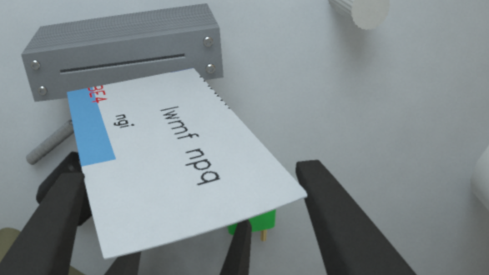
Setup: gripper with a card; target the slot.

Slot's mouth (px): [121, 64]
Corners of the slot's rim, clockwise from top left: [62, 70], [181, 54], [182, 57], [62, 73]
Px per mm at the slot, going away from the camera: 2.1
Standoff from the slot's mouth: 8.1 mm
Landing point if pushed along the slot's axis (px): [132, 72]
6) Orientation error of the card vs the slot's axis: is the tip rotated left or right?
Left
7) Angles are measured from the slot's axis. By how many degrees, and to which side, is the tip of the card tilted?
14.1° to the left
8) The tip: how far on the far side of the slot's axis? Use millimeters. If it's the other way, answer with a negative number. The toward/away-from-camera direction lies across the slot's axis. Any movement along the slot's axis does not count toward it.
3.3
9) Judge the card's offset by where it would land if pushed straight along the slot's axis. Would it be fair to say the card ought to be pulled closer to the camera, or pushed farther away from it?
pulled
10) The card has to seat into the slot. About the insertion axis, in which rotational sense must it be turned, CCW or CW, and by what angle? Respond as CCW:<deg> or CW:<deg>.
CCW:3.4
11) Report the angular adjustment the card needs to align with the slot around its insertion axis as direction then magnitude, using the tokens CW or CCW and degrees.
CCW 3.4
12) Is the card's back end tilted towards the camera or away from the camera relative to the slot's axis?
Towards
